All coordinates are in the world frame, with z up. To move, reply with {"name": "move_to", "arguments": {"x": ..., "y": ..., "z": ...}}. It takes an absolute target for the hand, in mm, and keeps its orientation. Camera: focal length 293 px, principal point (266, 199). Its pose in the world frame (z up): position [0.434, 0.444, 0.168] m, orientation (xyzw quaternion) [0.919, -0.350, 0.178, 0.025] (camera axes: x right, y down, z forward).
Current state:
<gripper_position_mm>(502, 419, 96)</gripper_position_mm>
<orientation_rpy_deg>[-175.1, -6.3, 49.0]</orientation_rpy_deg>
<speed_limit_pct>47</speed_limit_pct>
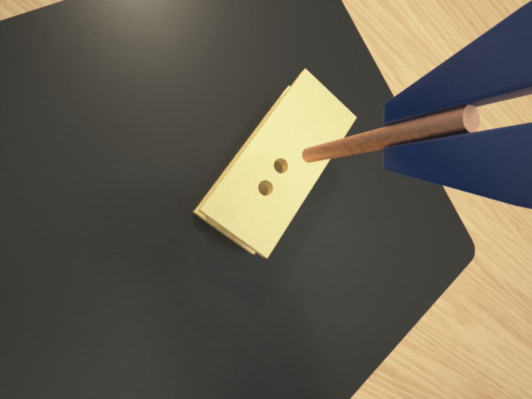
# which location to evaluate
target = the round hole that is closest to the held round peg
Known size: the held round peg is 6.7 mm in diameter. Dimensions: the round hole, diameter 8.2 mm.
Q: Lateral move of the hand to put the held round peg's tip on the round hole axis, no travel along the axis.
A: {"name": "move_to", "arguments": {"x": 500, "y": 421, "z": 96}}

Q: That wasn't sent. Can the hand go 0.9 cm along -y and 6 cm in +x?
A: {"name": "move_to", "arguments": {"x": 562, "y": 410, "z": 96}}
